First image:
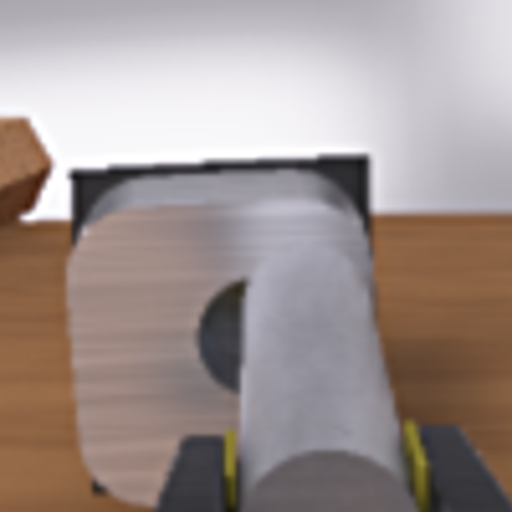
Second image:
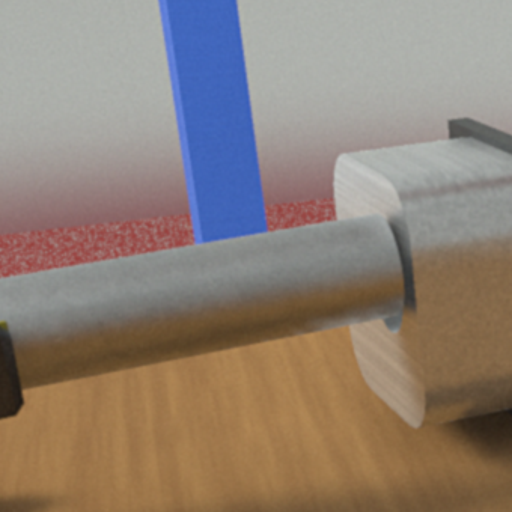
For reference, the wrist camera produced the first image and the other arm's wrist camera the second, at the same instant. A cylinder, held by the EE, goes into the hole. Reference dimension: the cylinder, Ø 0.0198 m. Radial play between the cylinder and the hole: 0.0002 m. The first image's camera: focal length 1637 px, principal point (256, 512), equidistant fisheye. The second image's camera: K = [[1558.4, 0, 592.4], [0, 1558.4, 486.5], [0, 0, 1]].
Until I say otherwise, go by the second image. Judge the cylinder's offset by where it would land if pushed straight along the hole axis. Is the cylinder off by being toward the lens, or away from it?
Toward the lens, 9 mm.
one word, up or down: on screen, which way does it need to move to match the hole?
down
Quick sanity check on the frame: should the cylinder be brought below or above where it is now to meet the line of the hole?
Below
